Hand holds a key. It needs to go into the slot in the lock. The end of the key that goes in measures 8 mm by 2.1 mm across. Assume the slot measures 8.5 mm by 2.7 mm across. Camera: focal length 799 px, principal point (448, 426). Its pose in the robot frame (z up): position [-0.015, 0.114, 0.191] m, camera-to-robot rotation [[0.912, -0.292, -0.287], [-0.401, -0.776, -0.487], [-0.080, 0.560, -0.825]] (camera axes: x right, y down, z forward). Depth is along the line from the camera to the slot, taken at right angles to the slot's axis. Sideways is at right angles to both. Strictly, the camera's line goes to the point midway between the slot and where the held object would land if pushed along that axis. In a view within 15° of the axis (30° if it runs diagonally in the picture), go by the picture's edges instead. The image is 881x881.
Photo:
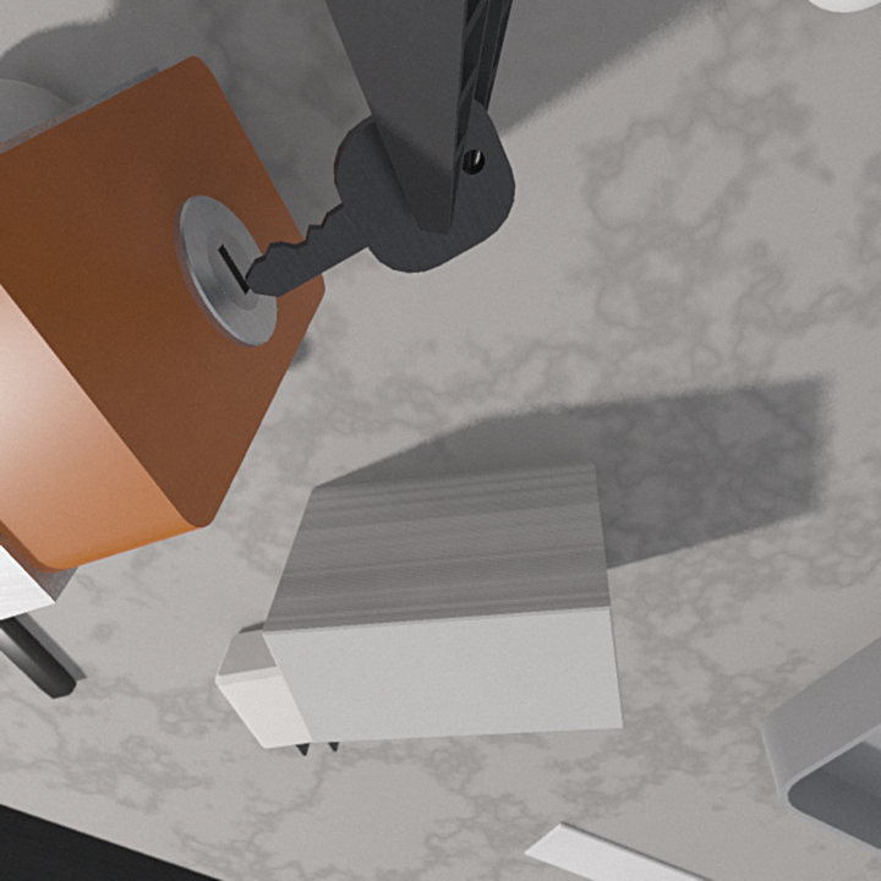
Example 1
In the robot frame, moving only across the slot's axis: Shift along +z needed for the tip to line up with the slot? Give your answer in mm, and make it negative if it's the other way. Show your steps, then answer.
Move down in the image ≈ -3.1 mm, along [0.00, -0.97, 0.25]
Move farther from the camera ≈ 1.6 mm, along [0.00, -0.25, -0.97]
z: -3.1 × 0.25 + 1.6 × -0.97 = -2.3 mm
=> -2.3
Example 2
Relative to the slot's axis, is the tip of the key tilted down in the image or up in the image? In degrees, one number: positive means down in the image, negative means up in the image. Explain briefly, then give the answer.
Tip at (249, 284)
30 mm back along its center line: (410, 193)
If it were straight, that would be at (415, 217)
The difference has a component of 24.3 px up in the image
At about 6.65 px/mm, that's 24.3 / 6.65 = 3.7 mm
Its rear end leans asin(3.7 / 30) = 7° that way, so its tip points down in the image
=> 7
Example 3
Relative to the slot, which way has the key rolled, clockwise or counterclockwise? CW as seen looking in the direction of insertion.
Counterclockwise
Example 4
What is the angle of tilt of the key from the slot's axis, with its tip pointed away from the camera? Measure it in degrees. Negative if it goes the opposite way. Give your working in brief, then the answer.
If it were straight, the key would be seen about 64° from end-on
It's seen about 79° from end-on
Its rear end leans 79 - 64 = 15° farther from the camera, so its tip points closer to the camera
=> -15
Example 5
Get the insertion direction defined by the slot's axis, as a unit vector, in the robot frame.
[-1.00, 0.00, 0.00]
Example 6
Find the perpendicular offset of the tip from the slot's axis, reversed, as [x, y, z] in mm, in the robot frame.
[0.0, 2.6, -2.3]
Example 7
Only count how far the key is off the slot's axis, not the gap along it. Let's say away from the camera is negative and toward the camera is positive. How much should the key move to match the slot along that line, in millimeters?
-1.6 mm
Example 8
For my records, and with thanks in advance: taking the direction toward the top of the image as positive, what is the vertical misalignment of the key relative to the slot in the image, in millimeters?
-3.1 mm
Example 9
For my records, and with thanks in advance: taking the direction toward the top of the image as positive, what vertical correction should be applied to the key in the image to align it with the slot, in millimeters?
+3.1 mm
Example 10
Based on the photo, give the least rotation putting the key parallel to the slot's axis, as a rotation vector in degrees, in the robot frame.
[0, -17, -3]
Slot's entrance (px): (234, 269)
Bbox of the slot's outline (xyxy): [217, 243, 249, 295]
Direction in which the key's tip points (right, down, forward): [-0.88, 0.48, 0.06]
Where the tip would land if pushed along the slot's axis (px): (238, 289)
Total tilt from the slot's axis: 17°
